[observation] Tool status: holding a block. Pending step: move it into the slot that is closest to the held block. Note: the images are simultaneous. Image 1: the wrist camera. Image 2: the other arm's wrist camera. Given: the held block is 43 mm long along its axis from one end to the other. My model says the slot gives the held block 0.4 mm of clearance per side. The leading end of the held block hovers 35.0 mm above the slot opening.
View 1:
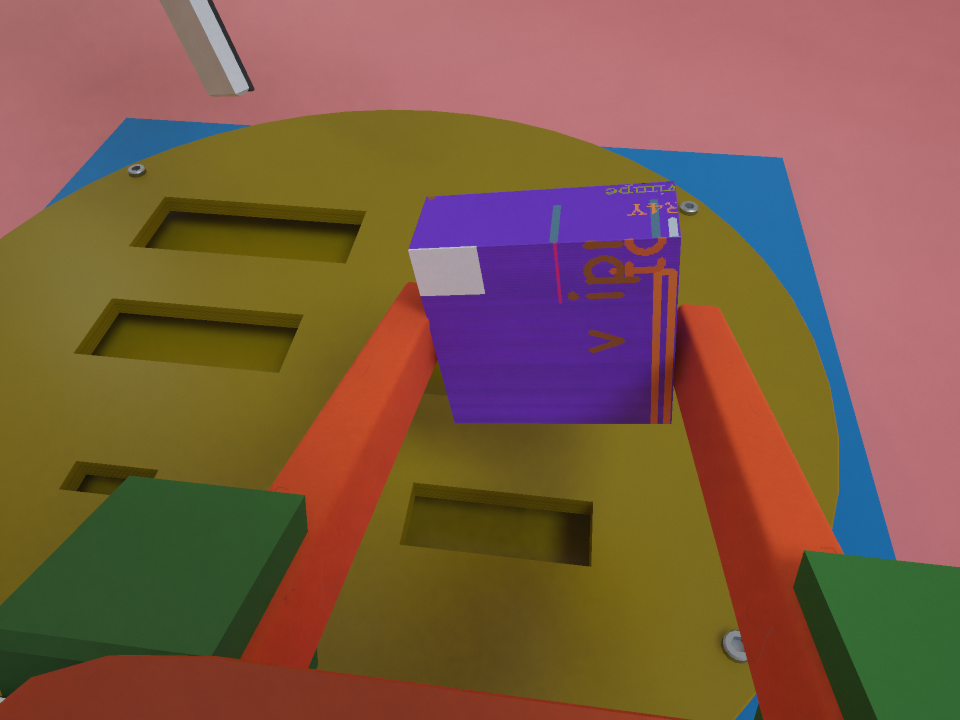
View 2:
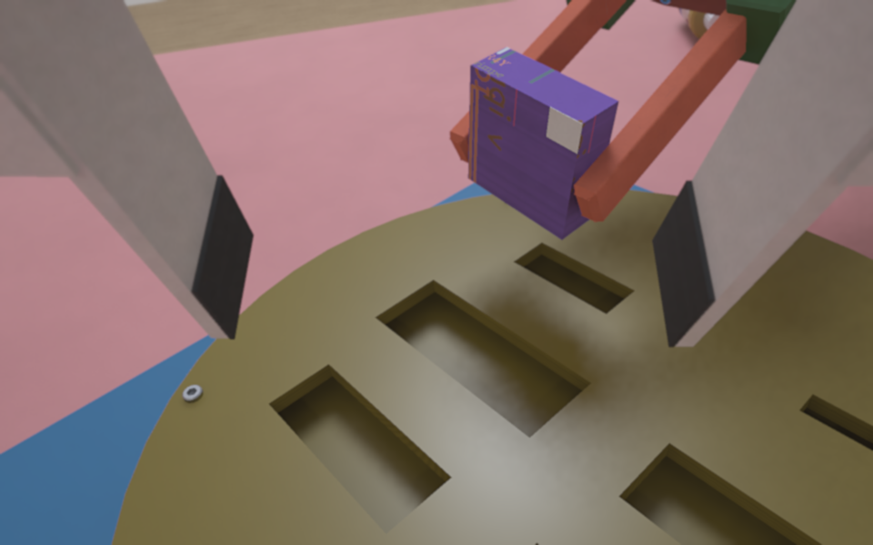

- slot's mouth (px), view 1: [498, 522]
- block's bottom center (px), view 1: [562, 394]
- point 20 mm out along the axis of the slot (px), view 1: [499, 474]
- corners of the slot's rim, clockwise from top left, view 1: [413, 482], [593, 501], [591, 566], [399, 544]
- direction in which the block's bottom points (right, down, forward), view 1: [0.15, 0.71, 0.69]
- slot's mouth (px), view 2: [571, 275]
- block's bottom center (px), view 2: [528, 197]
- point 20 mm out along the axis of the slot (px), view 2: [574, 231]
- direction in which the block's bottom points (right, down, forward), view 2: [0.02, 0.67, 0.74]
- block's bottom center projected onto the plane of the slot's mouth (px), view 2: [528, 276]
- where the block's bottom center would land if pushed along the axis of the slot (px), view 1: [551, 487]
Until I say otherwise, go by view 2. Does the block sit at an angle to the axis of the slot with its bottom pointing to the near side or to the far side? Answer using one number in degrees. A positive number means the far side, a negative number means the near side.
7
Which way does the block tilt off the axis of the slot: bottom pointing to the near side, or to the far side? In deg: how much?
7° to the far side
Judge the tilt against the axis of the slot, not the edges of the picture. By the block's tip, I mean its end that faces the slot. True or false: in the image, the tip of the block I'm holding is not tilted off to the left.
False
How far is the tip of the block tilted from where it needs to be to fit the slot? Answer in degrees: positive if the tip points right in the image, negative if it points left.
-5°
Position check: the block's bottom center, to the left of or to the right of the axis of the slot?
left
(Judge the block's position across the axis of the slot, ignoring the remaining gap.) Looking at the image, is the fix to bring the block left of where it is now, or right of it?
The fix is to bring it right.
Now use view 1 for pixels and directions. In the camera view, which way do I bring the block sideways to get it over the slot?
To the left
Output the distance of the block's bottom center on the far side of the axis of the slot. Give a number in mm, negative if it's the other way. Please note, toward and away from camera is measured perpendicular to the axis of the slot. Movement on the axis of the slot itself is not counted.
11
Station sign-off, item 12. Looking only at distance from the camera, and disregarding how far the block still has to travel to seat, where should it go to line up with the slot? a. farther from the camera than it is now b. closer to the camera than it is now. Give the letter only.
b
